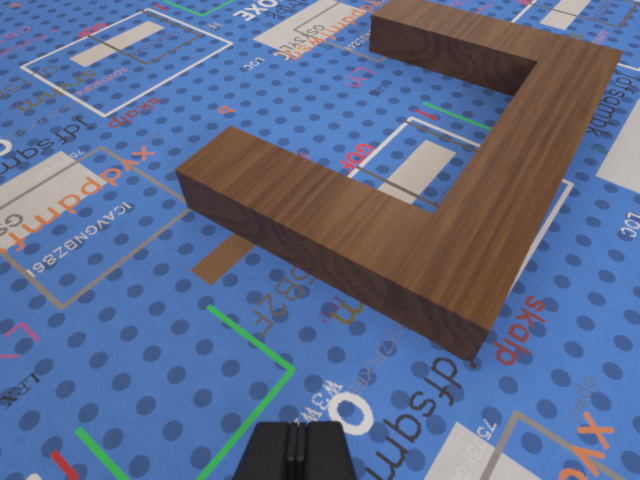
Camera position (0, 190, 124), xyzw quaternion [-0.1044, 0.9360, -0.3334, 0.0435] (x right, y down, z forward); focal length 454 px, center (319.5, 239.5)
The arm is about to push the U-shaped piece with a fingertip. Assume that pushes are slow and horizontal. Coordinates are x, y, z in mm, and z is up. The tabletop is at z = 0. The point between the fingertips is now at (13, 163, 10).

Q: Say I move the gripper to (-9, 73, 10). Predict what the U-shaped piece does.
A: It slides along with almost no turn.
